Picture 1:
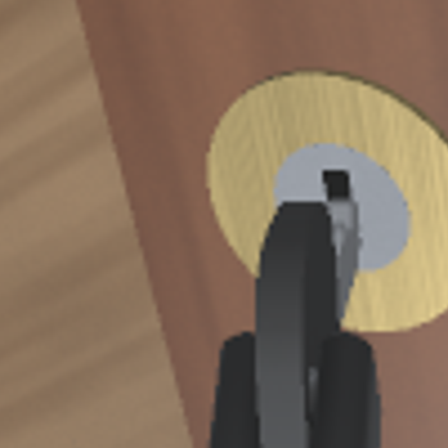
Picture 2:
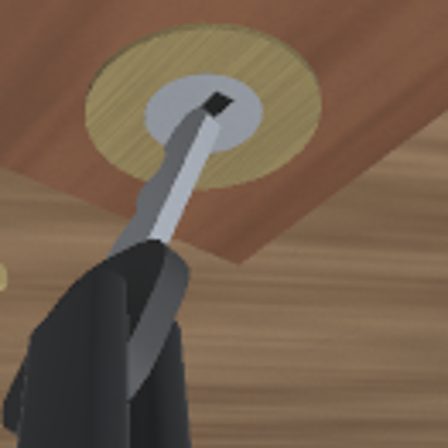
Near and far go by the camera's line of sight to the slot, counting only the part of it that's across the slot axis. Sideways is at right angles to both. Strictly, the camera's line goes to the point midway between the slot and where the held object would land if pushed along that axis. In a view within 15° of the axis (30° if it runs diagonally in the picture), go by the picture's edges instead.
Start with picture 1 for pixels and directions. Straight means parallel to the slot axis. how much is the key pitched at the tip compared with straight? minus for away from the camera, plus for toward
-21°
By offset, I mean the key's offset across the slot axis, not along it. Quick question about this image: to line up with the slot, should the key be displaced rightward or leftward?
It should be displaced leftward.
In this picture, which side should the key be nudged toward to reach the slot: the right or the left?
It should be nudged toward the left.
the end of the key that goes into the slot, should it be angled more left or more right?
right
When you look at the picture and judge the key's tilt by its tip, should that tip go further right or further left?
The tip should go further right.
